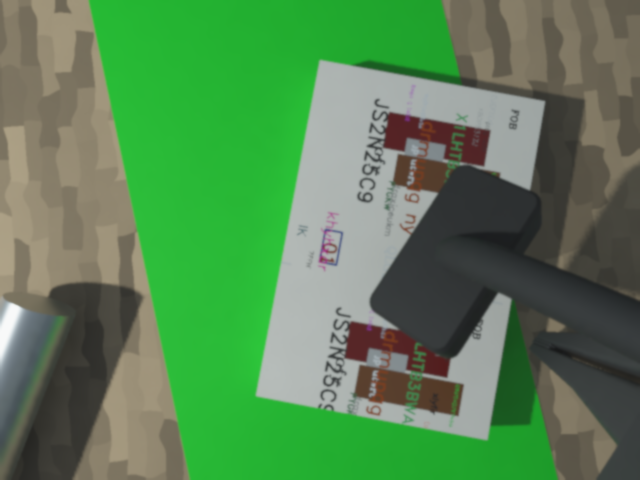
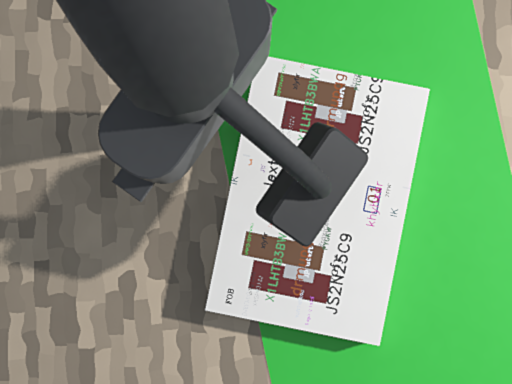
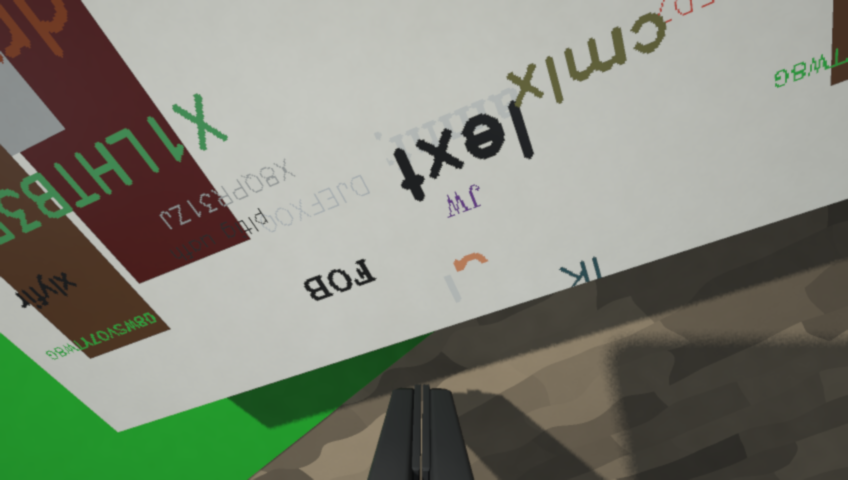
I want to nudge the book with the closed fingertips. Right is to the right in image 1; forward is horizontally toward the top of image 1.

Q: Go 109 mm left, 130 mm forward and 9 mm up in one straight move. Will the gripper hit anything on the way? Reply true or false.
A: true
